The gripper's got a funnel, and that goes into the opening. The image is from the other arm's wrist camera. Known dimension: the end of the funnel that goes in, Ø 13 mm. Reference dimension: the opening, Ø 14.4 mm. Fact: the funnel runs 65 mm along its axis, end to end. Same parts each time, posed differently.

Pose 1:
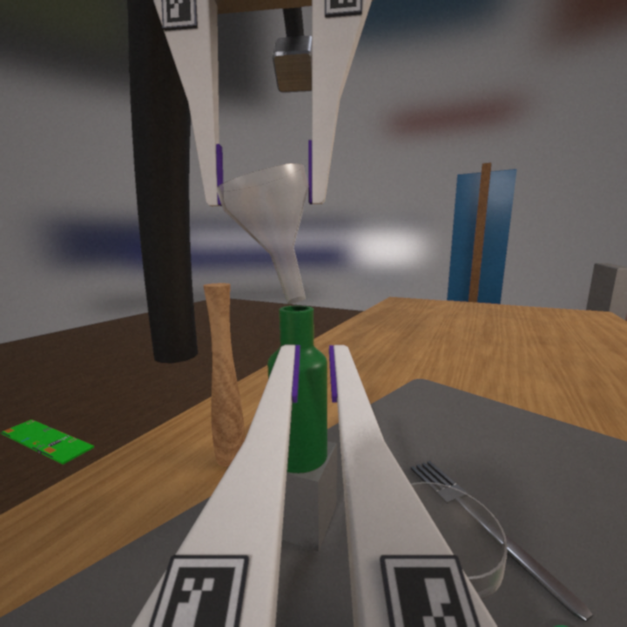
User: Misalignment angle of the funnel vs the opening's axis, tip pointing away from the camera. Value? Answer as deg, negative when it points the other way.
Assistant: 2.5
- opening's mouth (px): [296, 308]

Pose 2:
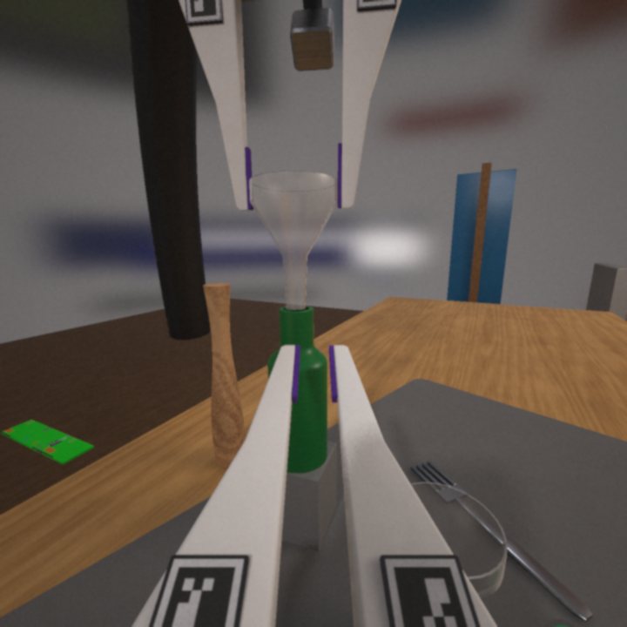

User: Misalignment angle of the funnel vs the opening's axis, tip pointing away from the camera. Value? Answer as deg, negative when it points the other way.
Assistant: -3.3
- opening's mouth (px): [296, 308]

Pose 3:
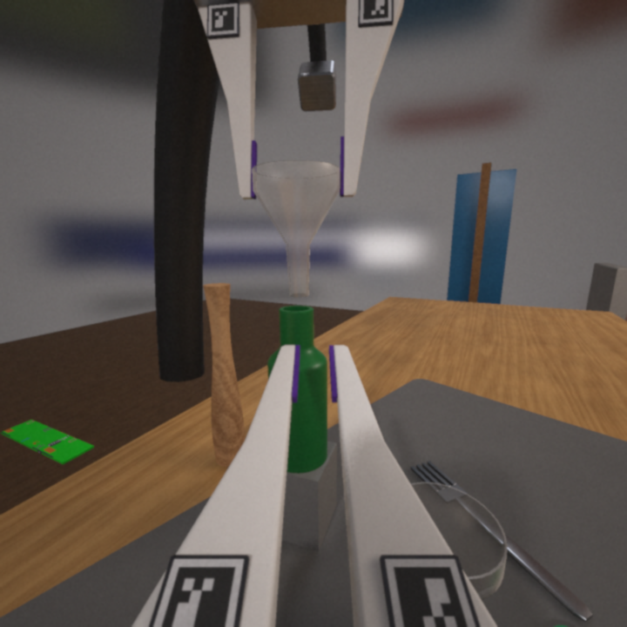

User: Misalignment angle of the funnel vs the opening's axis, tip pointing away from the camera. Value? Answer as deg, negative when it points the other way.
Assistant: 0.0
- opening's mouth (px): [296, 308]

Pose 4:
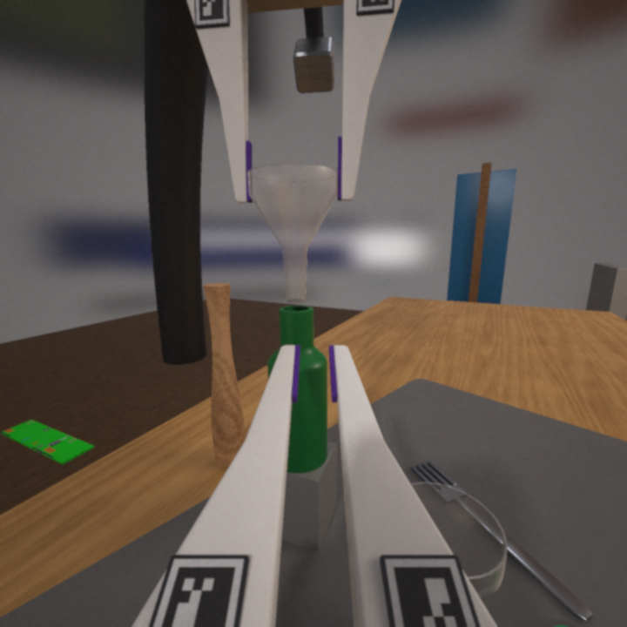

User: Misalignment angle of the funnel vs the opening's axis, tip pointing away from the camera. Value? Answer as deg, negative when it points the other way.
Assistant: 0.0
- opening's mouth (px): [296, 308]

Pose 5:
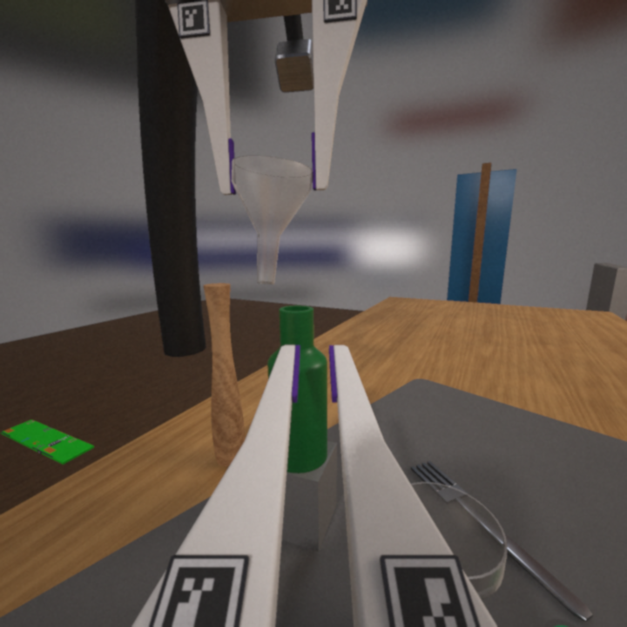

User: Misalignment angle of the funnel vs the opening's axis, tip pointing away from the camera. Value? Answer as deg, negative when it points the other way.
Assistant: -1.2
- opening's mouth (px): [296, 308]

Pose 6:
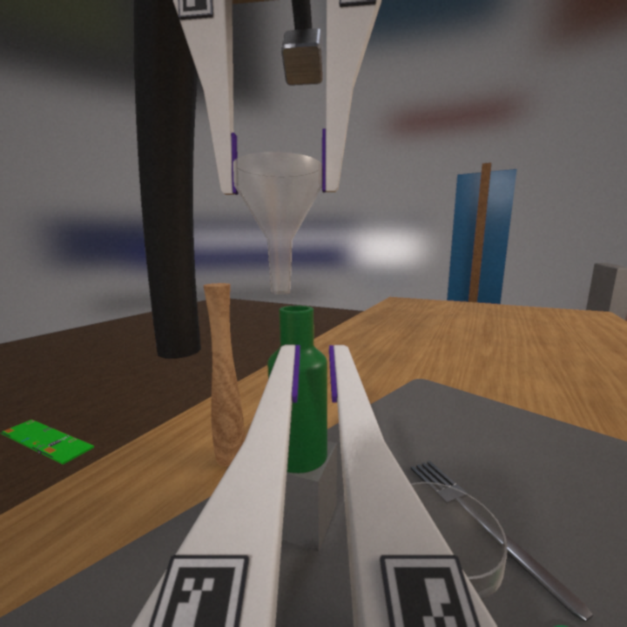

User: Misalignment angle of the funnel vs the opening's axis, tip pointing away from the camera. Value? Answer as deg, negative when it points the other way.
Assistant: -3.1
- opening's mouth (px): [296, 308]

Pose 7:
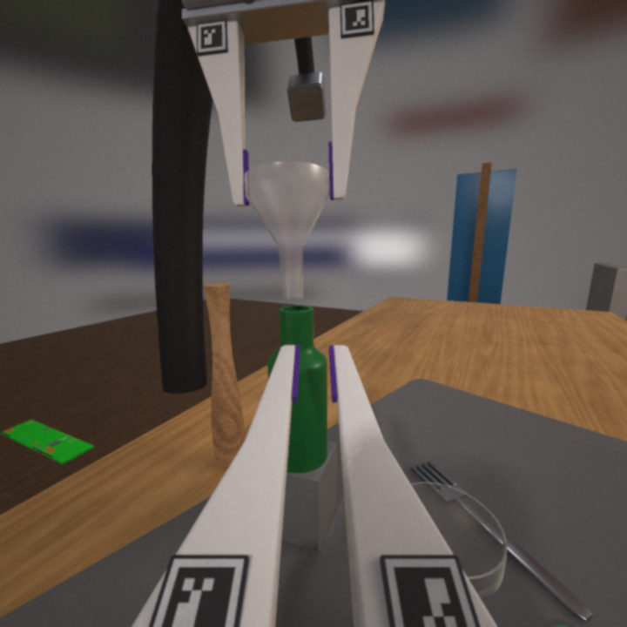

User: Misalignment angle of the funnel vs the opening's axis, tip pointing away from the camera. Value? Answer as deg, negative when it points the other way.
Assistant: -7.0
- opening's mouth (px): [296, 308]
